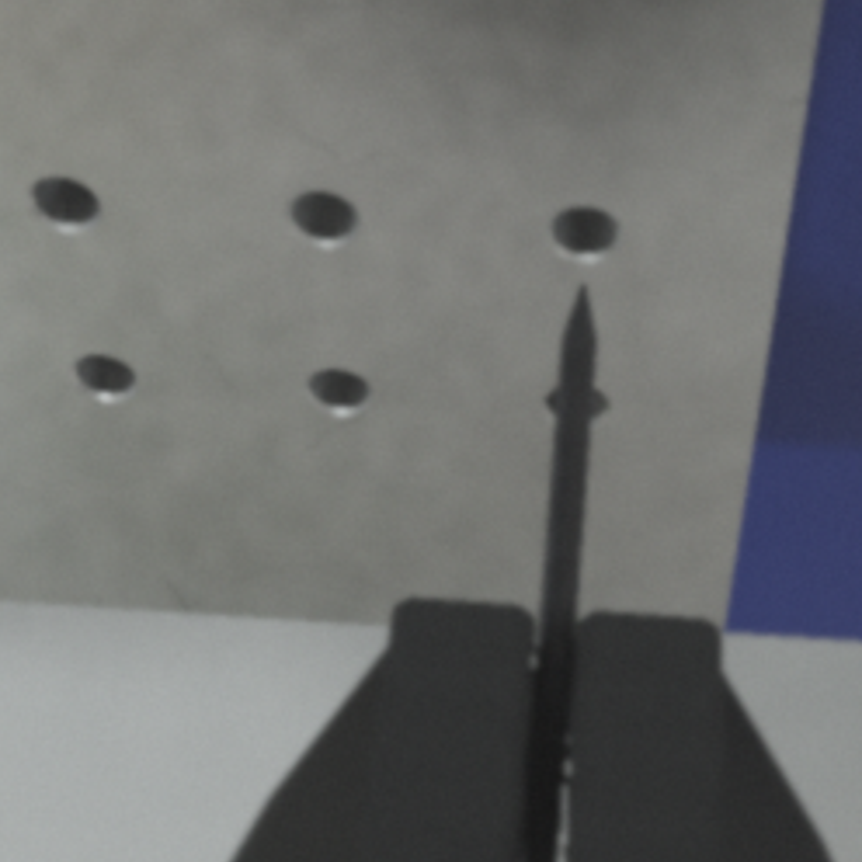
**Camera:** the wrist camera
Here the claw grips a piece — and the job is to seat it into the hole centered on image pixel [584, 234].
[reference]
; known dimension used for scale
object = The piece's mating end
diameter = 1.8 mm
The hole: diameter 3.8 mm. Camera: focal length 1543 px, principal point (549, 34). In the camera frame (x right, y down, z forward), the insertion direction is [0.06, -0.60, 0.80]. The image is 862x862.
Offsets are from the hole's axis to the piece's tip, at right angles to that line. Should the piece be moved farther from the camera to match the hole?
Yes
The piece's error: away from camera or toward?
Toward the camera.
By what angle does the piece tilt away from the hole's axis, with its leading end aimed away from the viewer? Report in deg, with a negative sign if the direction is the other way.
-33
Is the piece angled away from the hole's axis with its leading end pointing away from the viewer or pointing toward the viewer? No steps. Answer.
toward
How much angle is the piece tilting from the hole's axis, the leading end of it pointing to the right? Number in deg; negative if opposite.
1
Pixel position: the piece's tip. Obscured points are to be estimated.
(583, 283)
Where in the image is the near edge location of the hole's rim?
(585, 210)
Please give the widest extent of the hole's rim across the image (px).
66
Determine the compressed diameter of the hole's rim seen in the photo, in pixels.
48
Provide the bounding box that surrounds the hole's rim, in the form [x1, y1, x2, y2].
[551, 210, 617, 258]
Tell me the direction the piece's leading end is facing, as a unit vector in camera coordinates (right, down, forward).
[0.08, -0.94, 0.34]
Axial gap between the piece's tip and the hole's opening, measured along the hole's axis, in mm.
9.2 mm
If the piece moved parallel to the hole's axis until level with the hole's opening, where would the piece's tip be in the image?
(590, 160)
